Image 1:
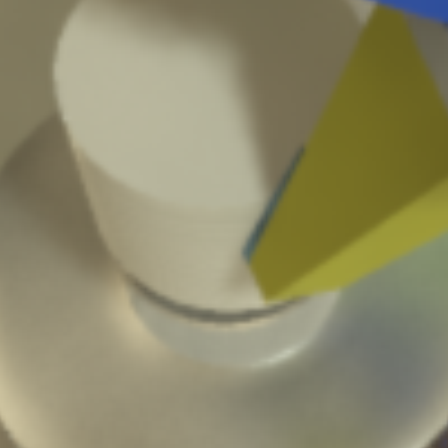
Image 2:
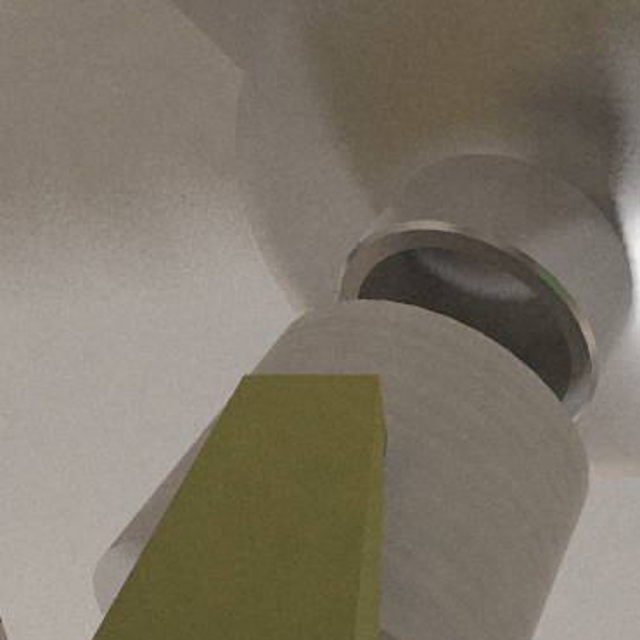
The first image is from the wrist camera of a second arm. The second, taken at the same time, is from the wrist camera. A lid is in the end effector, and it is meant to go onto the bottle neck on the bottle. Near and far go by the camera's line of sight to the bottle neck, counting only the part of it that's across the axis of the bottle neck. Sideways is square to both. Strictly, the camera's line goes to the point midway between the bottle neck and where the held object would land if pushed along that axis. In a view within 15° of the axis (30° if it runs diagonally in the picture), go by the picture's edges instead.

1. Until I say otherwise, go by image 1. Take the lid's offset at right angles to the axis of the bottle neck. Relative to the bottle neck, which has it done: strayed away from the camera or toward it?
toward
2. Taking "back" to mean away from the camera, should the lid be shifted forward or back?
back
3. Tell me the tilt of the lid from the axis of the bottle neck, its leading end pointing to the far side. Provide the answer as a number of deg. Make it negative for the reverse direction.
0
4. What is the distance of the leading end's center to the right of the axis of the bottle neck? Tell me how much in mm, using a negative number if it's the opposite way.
1.6
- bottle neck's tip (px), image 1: (228, 224)
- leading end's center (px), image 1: (233, 188)
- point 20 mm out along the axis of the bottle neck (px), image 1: (217, 160)
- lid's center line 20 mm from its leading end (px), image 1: (223, 115)
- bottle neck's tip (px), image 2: (461, 344)
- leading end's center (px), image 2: (424, 437)
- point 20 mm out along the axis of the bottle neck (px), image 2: (387, 466)
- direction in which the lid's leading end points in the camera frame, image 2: [0.36, -0.65, 0.67]
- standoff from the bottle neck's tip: 13.6 mm
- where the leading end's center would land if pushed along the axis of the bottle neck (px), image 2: (471, 357)
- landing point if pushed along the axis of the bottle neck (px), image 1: (240, 230)
